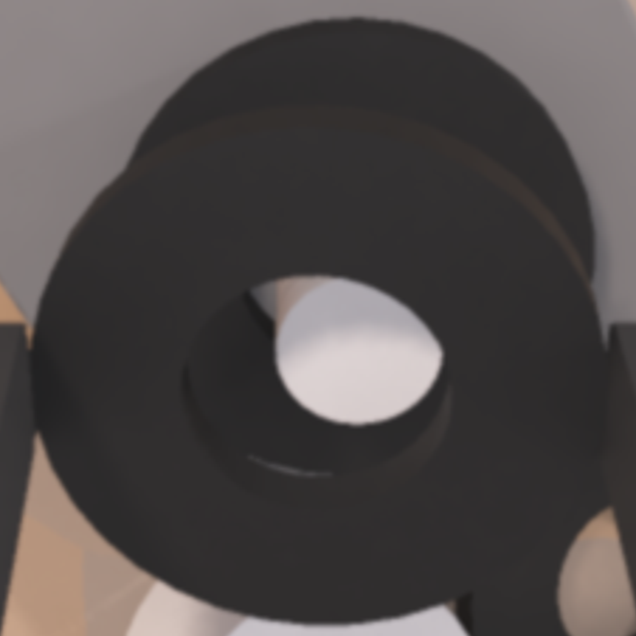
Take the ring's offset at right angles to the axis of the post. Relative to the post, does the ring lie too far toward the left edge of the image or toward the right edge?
It lies too far toward the left edge.
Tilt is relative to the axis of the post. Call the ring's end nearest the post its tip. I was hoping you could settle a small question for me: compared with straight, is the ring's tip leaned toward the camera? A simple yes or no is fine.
Yes
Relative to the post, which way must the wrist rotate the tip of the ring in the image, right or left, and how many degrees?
Left, 4 degrees
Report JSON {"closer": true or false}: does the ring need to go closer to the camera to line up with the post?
{"closer": false}
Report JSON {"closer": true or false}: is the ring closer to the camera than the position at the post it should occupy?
{"closer": true}
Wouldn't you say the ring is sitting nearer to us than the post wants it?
Yes
